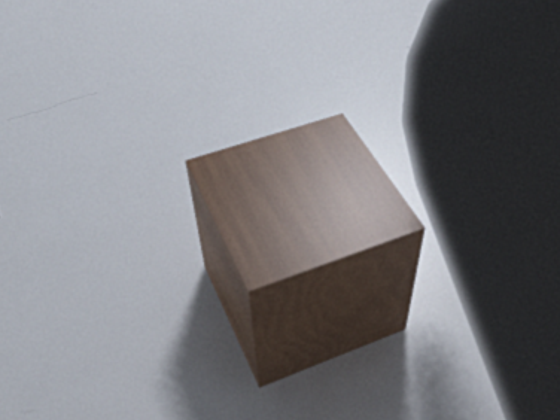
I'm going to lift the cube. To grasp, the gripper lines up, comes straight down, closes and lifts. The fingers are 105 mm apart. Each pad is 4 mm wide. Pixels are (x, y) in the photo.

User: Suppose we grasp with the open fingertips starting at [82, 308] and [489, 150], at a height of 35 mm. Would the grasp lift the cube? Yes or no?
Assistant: Yes
